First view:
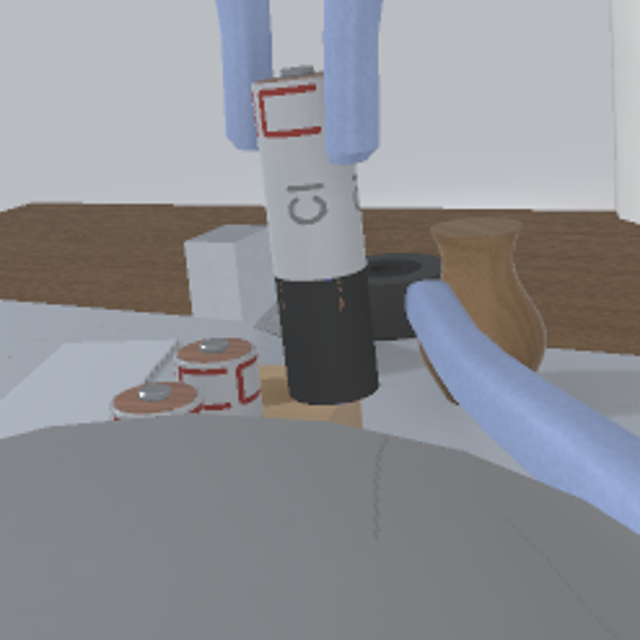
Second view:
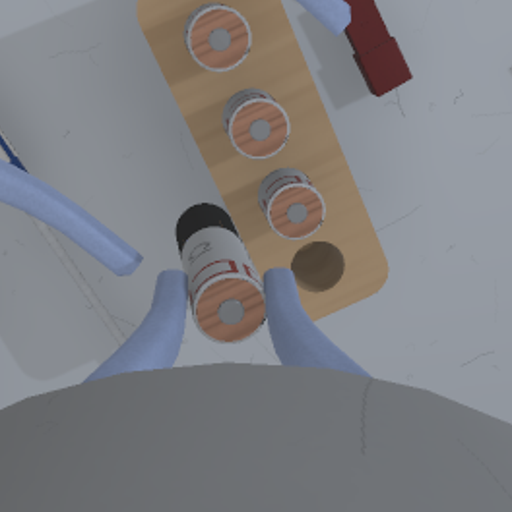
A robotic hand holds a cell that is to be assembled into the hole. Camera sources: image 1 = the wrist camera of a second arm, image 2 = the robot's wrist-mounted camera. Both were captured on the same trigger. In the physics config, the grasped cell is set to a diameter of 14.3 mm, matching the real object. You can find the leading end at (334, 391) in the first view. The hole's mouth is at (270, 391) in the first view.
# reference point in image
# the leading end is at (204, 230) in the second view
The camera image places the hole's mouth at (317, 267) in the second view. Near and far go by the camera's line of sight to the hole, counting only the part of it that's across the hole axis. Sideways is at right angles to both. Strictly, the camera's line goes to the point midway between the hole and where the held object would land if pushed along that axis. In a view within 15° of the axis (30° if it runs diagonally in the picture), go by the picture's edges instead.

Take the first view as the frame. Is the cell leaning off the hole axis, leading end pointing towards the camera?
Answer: Yes
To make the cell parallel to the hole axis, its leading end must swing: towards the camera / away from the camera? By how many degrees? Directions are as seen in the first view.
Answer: Away, 2°
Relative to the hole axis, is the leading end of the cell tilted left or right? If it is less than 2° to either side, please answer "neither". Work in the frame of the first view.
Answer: neither
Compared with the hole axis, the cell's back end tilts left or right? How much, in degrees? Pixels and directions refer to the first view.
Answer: Left, 1°
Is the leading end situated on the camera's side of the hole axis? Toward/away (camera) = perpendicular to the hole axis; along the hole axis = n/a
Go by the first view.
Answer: Yes
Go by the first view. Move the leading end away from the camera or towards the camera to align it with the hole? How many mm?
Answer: Away, 32.7 mm
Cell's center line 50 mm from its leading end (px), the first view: (297, 76)
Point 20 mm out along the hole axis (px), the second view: (333, 294)
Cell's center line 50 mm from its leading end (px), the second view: (230, 310)
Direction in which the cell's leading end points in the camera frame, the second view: [-0.13, -0.33, 0.94]
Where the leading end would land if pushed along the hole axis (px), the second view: (201, 217)
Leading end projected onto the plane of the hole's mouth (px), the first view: (339, 457)
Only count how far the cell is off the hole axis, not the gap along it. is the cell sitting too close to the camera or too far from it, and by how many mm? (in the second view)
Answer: too close to the camera, 25.3 mm
